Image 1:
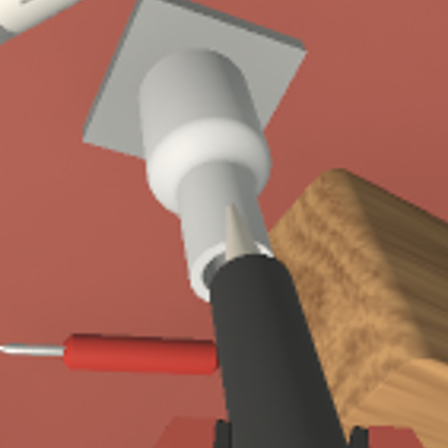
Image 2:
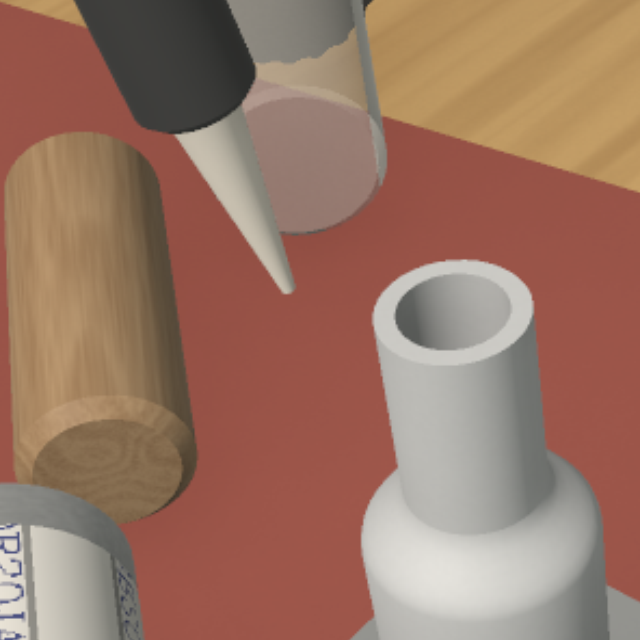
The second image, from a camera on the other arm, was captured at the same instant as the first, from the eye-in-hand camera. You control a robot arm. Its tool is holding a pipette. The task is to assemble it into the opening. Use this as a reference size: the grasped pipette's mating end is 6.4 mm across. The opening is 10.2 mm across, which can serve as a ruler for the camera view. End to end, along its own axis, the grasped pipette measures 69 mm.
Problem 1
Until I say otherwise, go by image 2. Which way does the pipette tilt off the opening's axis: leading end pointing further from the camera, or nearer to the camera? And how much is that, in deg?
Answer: 2° nearer
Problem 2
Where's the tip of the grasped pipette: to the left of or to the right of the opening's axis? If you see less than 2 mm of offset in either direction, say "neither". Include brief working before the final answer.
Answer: Leading end at [288, 289], opening at [452, 311]
Gap along the axis ≈ 1.2 mm
Pushed straight in, it lands at [291, 299]
Its miss has a component of 157.5 px to the left
Scale that way ≈ 11.4 px/mm
Offset = 157.5 / 11.4 = 13.8 mm
=> Left
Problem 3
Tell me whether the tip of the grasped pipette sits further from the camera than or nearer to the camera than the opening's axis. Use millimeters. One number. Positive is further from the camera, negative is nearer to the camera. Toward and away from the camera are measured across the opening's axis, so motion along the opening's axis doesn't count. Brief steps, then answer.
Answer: Image 2: leading end at [288, 289], opening at [452, 311]
Image 1: leading end at [231, 207], opening at [233, 273]
Let g be the gap along the axis, d the offset away from image 2's camera, and s the offset to the right in image 2
s ≈ -13.8 mm
In image 2 it looks 3.8 mm out along the axis: 0.76 g + 0.65 d + 0.04 s = 3.8
In image 1 it looks 1.9 mm across the axis (right is positive): 0.97 d + 0.23 s = 1.9
Solving: g = 1.3 mm, d = 5.2 mm
=> 5.2
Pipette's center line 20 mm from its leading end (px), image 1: [250, 283]
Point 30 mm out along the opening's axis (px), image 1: [270, 437]
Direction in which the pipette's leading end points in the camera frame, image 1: [-0.10, -0.37, 0.92]
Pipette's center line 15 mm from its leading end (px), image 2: [224, 153]
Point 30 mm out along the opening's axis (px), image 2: [413, 10]
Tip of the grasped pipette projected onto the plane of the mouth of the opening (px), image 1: [230, 202]
